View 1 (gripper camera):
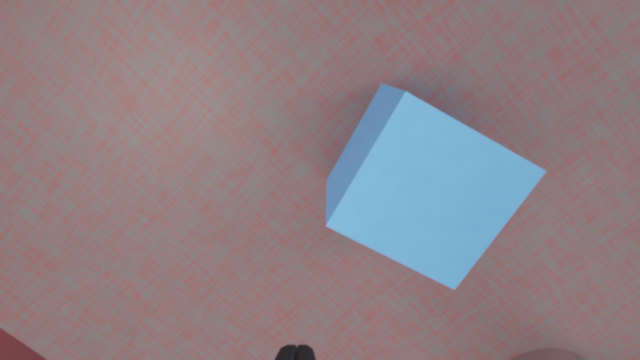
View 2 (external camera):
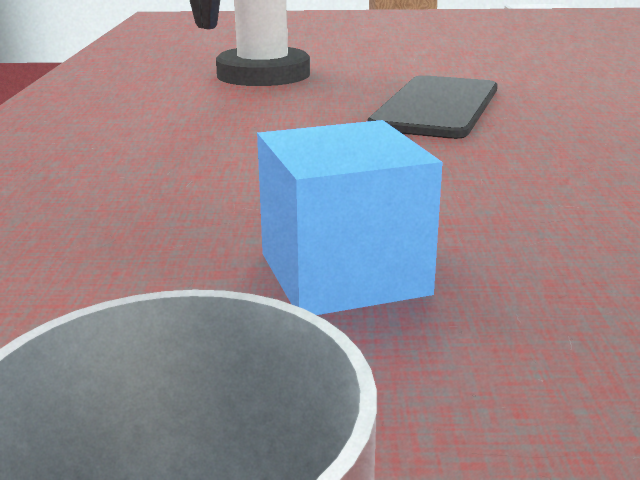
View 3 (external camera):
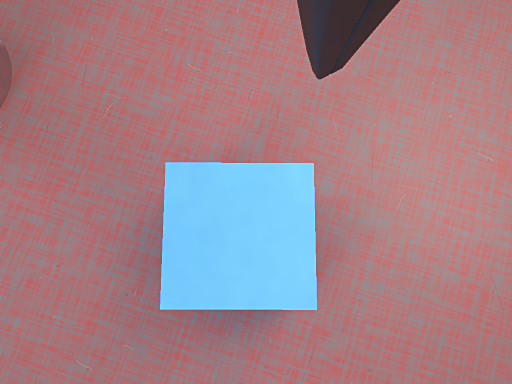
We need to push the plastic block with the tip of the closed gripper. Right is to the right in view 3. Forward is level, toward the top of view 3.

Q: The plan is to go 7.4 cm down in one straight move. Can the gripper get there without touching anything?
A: Yes
